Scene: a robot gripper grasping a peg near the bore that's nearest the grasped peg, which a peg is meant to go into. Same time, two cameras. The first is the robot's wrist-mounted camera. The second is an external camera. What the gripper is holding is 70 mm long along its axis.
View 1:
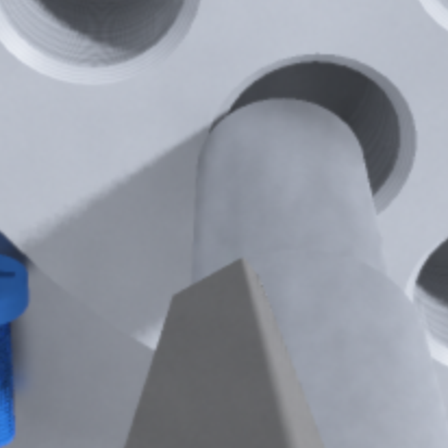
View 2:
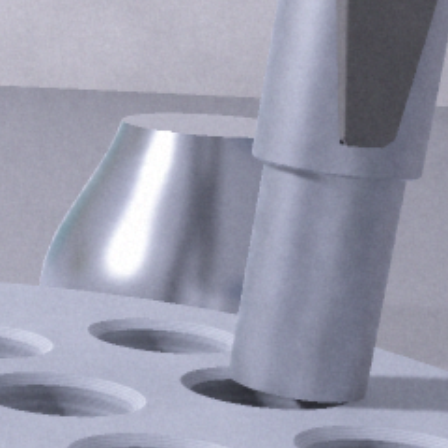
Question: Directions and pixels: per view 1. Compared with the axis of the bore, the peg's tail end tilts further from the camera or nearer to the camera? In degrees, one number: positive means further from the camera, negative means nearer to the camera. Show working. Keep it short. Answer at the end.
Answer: Tip at (280, 173)
30 mm back along its center line: (291, 305)
If it were straight, that would be at (305, 298)
The difference has a component of 4.3 px further from the camera
At about 7.11 px/mm, that's 4.3 / 7.11 = 0.6 mm
Its tail end leans asin(0.6 / 30) = 1° that way, so its tip points nearer to the camera
Answer: 1
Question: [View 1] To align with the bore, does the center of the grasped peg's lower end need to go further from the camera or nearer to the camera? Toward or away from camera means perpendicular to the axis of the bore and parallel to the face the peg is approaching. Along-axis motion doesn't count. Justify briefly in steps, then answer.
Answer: View 1: tip at (280, 173), bore at (311, 151)
View 2: tip at (296, 383), bore at (265, 387)
Let g be the gap along the axis, d the offset away from view 1's camera, and s the offset to the right in view 1
s ≈ -4.9 mm
In view 1 it looks 1.9 mm out along the axis: 0.48 g + 0.88 d + 0.03 s = 1.9
In view 2 it looks 1.2 mm out along the axis: 0.97 g + 0.24 d + 0.02 s = 1.2
Solving: g = 0.9 mm, d = 1.8 mm
Answer: nearer
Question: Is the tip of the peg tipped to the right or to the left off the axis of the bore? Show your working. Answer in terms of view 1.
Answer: Tip at (280, 173)
30 mm back along its center line: (291, 305)
If it were straight, that would be at (305, 298)
The difference has a component of 15.2 px to the left
At about 8.74 px/mm, that's 15.2 / 8.74 = 1.7 mm
Its tail end leans asin(1.7 / 30) = 3° that way, so its tip points to the right
Answer: right
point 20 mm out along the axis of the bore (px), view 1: (331, 226)
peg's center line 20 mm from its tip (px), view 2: (316, 271)
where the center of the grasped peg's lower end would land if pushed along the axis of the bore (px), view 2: (295, 388)
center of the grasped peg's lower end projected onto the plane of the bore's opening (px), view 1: (279, 170)
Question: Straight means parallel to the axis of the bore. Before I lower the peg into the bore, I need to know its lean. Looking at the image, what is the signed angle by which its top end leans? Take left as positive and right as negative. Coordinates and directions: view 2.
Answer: -3°
